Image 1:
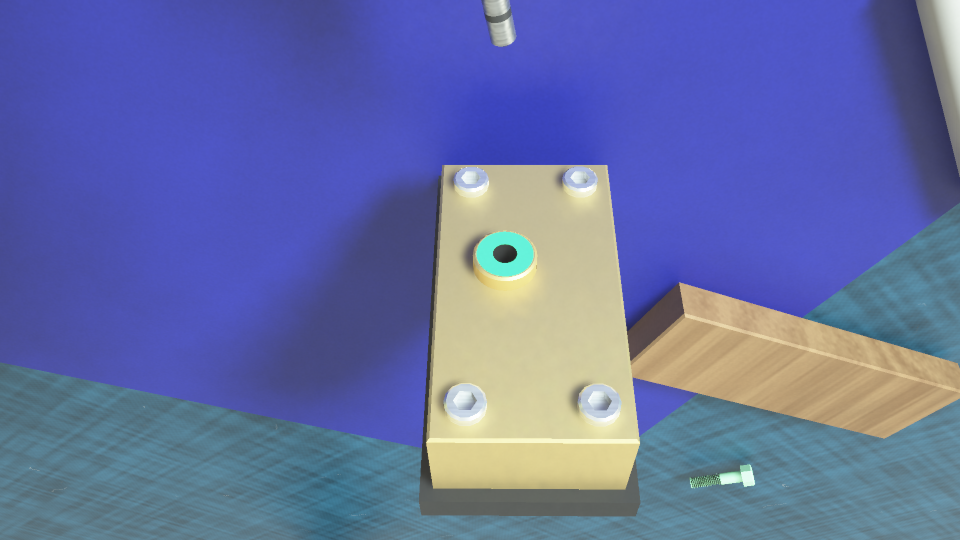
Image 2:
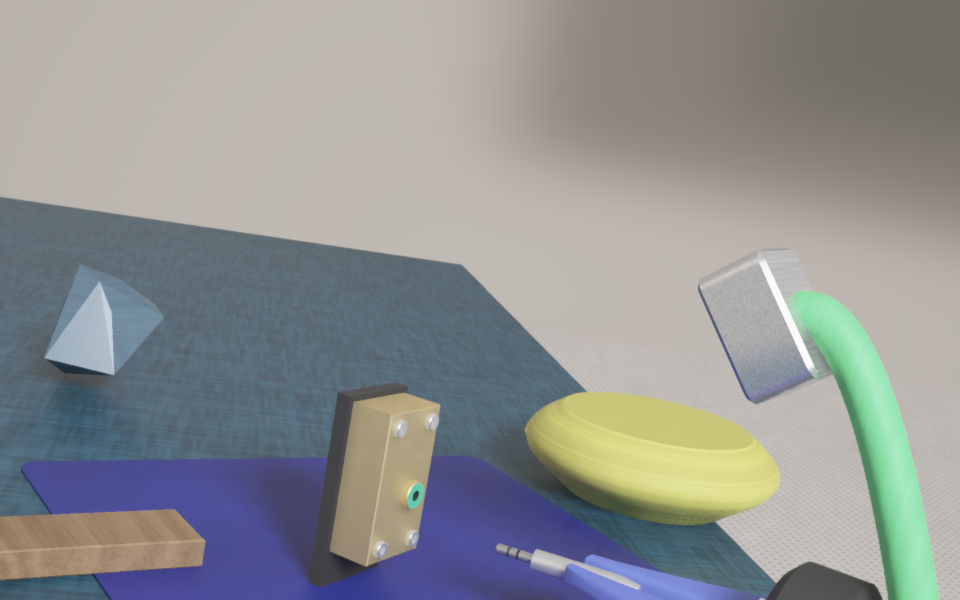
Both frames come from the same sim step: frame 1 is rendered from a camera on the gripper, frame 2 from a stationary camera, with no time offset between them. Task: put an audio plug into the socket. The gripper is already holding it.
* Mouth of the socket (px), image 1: (505, 253)
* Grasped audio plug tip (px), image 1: (504, 41)
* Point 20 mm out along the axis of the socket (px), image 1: (506, 166)
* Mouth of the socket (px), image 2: (415, 495)
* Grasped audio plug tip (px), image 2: (496, 547)
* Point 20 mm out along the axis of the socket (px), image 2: (461, 513)
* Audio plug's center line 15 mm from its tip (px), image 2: (537, 560)
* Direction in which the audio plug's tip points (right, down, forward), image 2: [-0.91, -0.22, 0.34]
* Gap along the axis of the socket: 36.1 mm
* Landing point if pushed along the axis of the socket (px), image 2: (412, 515)
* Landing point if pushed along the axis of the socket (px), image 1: (502, 219)
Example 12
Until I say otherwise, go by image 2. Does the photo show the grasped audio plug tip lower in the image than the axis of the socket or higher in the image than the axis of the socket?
Lower
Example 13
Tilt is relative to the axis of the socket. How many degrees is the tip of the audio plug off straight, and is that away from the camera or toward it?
10°, toward the camera
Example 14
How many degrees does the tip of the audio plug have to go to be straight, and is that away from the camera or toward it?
10°, away from the camera
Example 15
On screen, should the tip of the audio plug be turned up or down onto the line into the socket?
up
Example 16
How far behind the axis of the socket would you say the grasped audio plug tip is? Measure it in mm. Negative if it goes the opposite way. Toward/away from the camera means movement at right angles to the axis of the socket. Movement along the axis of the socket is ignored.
3.1
